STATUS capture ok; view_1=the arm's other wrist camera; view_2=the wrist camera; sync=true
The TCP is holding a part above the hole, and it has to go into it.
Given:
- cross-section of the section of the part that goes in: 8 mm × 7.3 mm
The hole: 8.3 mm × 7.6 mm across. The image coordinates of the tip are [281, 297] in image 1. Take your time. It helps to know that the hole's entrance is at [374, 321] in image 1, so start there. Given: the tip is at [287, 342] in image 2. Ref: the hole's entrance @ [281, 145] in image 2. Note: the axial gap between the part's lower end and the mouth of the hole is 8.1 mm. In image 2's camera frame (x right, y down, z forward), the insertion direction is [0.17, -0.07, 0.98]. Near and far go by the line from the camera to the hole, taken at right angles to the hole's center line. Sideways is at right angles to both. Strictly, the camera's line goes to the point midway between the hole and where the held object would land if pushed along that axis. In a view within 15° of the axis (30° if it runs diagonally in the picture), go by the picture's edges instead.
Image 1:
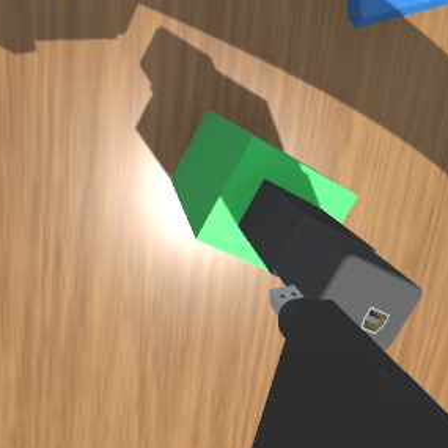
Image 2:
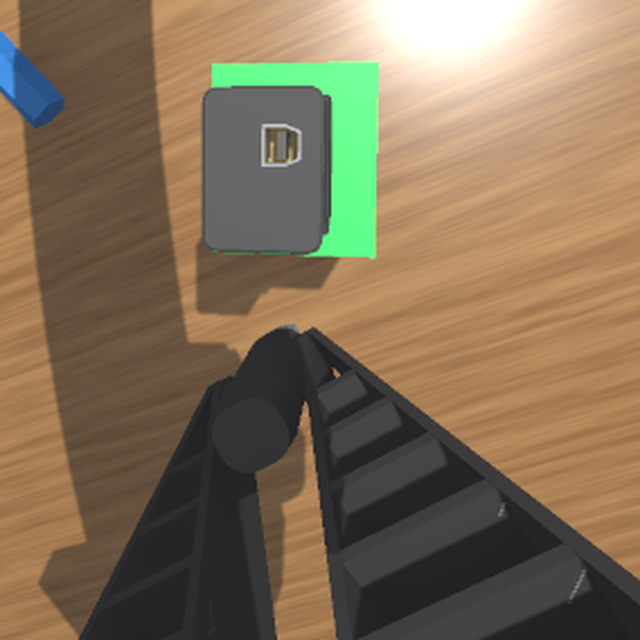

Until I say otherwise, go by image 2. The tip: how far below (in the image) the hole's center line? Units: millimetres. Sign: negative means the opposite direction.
42.8
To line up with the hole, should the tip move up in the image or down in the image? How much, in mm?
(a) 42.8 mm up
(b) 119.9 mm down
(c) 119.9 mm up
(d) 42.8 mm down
a
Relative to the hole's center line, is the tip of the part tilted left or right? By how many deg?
1.4 degrees right
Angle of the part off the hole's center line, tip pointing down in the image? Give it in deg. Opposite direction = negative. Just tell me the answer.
1.7
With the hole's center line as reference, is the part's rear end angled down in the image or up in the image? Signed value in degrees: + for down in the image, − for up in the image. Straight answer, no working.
-1.7
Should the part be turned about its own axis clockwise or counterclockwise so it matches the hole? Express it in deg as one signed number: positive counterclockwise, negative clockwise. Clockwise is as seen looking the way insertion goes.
-32.5
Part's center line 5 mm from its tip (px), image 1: [287, 305]
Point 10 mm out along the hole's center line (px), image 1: [388, 336]
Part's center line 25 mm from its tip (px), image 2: [273, 377]
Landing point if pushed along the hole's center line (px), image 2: [289, 332]
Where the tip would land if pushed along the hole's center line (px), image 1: [273, 285]
